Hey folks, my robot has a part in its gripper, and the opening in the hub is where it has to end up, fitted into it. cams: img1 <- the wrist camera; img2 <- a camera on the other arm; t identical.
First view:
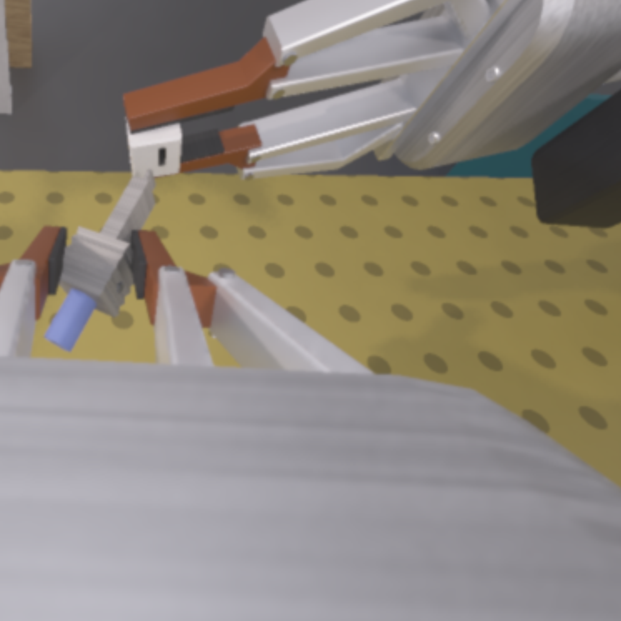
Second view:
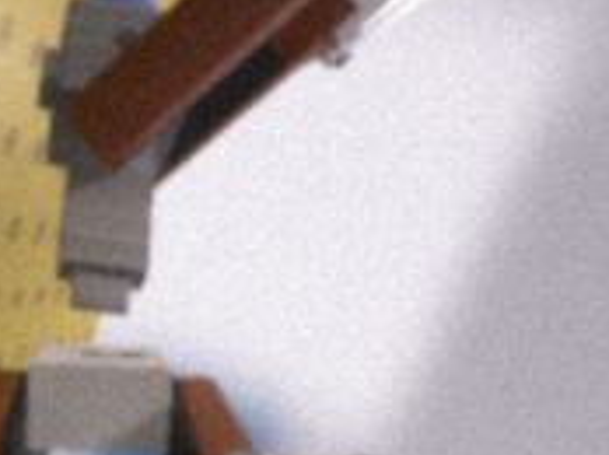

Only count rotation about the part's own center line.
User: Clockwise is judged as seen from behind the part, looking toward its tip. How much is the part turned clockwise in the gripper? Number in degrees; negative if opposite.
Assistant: -19
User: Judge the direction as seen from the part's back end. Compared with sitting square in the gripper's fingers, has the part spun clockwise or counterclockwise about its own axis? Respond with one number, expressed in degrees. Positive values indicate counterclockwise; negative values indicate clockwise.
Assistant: 19
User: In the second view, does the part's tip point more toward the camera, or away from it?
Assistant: toward
